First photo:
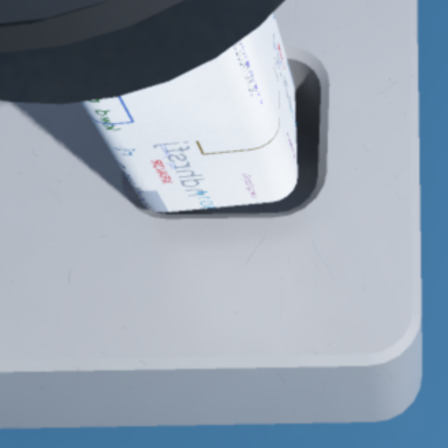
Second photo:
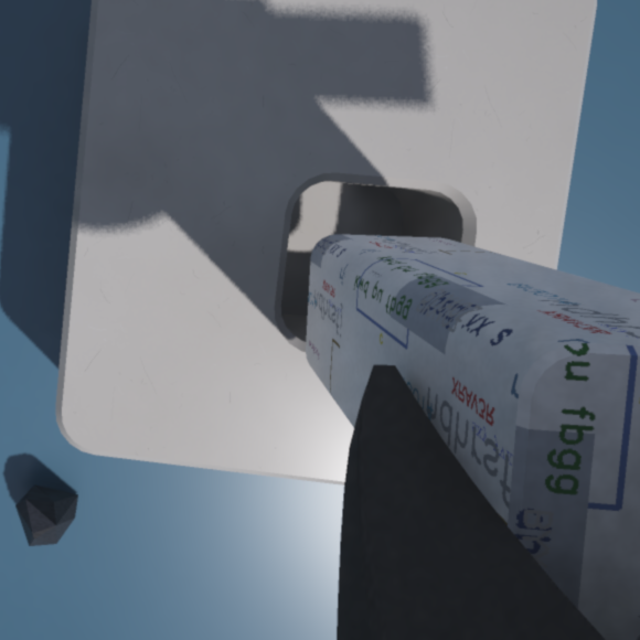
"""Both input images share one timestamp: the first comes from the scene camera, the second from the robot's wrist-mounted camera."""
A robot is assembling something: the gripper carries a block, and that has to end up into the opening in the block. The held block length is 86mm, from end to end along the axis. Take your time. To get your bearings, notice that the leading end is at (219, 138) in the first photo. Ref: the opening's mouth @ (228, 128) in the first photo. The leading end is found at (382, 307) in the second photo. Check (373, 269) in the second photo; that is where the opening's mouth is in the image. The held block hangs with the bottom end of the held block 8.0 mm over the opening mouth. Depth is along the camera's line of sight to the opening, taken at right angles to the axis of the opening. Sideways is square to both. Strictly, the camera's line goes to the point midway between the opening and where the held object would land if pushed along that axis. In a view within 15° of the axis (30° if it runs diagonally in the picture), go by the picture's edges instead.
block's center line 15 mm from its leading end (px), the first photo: (202, 101)
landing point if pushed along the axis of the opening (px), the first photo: (224, 158)

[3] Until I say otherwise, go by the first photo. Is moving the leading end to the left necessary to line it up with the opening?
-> no

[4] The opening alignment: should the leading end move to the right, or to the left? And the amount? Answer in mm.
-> 2.4 mm right
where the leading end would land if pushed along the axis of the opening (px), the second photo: (369, 300)

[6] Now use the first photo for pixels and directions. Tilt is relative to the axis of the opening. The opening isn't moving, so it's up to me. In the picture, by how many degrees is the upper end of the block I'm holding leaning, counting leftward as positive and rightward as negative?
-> 3°
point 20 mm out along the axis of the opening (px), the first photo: (213, 77)
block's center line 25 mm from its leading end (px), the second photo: (428, 338)

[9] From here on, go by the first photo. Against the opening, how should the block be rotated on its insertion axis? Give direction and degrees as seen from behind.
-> Clockwise 4°

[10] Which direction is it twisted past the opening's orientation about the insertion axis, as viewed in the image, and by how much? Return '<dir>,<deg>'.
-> counterclockwise,4
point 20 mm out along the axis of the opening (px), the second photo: (411, 285)
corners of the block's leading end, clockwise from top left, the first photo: (147, 83), (290, 69), (294, 197), (142, 212)

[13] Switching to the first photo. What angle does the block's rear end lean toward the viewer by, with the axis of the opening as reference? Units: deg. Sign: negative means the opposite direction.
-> 0
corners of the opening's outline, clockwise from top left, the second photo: (298, 178), (472, 193), (449, 360), (278, 342)

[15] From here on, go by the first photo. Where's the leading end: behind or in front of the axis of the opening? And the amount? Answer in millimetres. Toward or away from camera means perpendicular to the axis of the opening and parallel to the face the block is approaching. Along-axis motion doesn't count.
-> 6.8 mm in front

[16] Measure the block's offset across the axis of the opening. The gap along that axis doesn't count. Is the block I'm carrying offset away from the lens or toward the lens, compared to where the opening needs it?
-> It's offset toward the lens.
